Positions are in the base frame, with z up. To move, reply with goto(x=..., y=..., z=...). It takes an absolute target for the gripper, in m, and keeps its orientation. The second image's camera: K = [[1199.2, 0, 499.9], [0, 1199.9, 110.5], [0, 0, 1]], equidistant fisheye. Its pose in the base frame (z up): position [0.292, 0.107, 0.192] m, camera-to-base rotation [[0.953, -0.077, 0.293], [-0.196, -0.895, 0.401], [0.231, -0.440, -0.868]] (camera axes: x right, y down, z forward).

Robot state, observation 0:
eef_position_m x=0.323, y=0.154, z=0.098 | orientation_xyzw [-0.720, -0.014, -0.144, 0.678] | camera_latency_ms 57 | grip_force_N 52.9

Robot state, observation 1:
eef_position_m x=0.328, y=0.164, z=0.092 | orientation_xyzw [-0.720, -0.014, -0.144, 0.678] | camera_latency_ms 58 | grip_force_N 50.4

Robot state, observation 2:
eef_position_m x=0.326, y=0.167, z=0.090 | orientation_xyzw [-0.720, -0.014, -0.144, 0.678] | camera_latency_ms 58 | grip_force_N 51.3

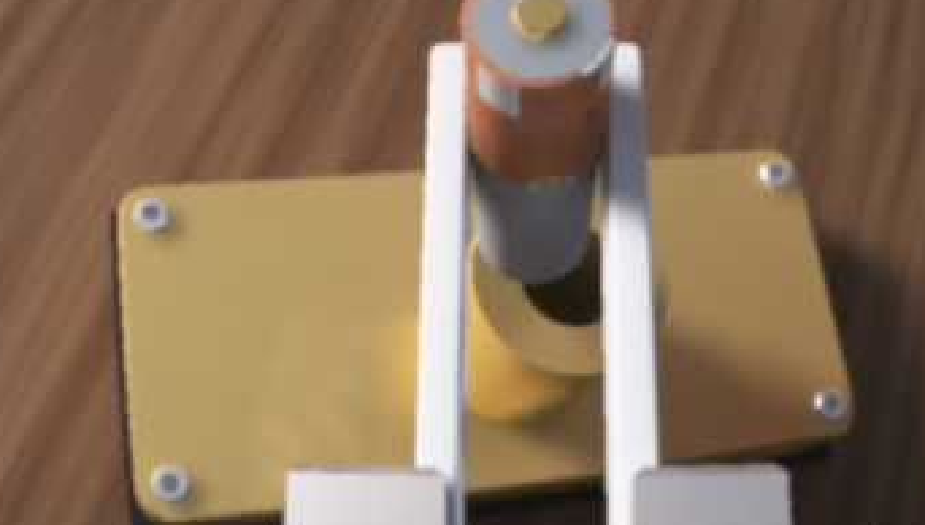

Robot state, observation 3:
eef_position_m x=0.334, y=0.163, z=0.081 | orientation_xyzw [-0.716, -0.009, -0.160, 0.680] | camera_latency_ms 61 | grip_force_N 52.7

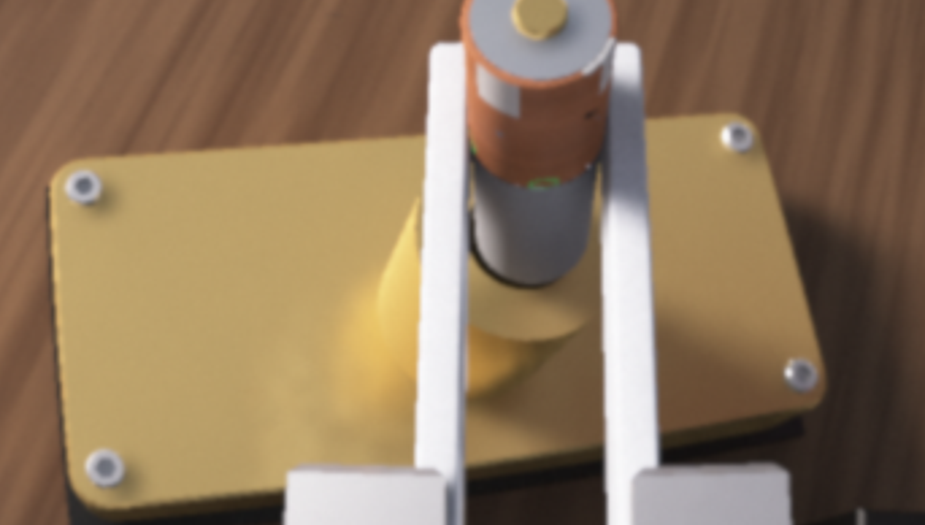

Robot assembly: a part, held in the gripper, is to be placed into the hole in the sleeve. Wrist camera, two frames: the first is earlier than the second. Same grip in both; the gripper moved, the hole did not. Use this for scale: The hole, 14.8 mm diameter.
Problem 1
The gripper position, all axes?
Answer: x=0.334, y=0.163, z=0.081

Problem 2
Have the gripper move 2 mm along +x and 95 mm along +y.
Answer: goto(x=0.336, y=0.258, z=0.081)
